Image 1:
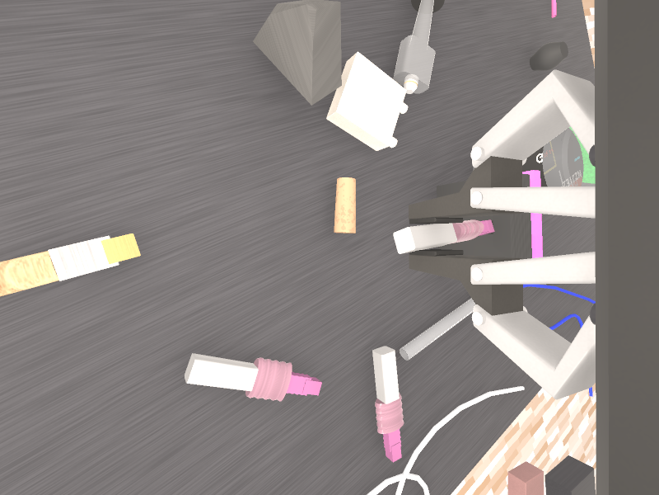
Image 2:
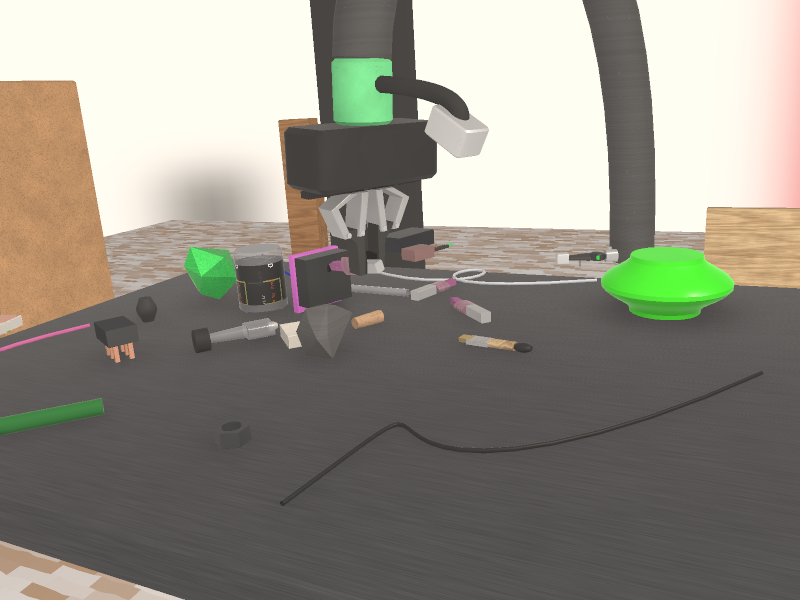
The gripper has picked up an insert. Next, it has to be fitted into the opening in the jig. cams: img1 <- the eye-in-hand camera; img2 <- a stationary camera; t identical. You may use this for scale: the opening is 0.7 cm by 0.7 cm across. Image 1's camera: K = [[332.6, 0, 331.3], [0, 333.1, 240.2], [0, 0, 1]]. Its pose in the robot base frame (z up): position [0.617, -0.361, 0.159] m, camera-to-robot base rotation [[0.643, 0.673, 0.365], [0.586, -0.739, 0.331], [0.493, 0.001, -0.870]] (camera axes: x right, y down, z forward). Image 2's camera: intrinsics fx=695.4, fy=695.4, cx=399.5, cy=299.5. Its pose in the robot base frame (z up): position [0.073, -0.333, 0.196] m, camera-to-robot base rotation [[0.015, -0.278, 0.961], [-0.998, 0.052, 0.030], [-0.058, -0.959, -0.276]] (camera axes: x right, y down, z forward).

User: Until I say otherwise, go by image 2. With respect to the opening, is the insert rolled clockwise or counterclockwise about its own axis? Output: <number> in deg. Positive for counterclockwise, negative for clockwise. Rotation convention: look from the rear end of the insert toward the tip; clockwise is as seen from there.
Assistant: 14
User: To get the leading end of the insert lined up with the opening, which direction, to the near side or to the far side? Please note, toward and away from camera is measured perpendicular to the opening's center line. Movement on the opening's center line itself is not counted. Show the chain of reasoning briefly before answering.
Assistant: Image 2: tip at [332, 265], opening at [329, 268]
Image 1: tip at [487, 227], opening at [487, 227]
Let g be the gap along the axis, d the offset away from image 2's camera, and s the offset downward in image 2
s ≈ -2.8 mm
In image 2 it looks 1.7 mm out along the axis: 0.64 g + 0.77 d = 1.7
In image 1 it looks 0.0 mm across the axis (down is positive): 0.93 d - 0.36 s = 0.0
Solving: g = 4.0 mm, d = -1.1 mm
Answer: Far side
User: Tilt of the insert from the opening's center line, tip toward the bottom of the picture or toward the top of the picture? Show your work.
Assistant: Tip at [332, 265]
50 mm back along its center line: [368, 266]
If it were straight, that would be at [366, 272]
The difference has a component of 6.2 px toward the top of the picture
At about 1.08 px/mm, that's 6.2 / 1.08 = 5.7 mm
Its rear end leans asin(5.7 / 50) = 7° that way, so its tip points toward the bottom of the picture
Answer: Down
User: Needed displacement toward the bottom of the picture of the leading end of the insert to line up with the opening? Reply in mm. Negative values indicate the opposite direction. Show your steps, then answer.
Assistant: Tip at [332, 265], opening at [329, 268]
Gap along the axis ≈ 4.1 mm
Pushed straight in, it lands at [329, 265]
Its miss has a component of 2.8 px toward the top of the picture
Scale that way ≈ 1.02 px/mm
Offset = 2.8 / 1.02 = 2.7 mm
Answer: 2.7
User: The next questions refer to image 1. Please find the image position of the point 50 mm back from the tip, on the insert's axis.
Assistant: [427, 237]
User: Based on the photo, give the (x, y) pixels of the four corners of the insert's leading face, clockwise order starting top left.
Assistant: [480, 223], [491, 219], [495, 231], [483, 235]
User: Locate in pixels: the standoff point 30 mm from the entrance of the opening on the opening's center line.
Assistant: [449, 229]
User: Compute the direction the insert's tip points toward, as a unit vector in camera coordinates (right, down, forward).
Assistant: [0.81, -0.11, 0.58]
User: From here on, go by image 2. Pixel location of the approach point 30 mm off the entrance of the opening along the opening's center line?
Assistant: [349, 272]
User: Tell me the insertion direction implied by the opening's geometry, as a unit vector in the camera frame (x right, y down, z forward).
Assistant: [-0.70, -0.16, 0.70]
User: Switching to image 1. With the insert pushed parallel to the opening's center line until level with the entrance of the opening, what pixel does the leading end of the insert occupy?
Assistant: [492, 227]
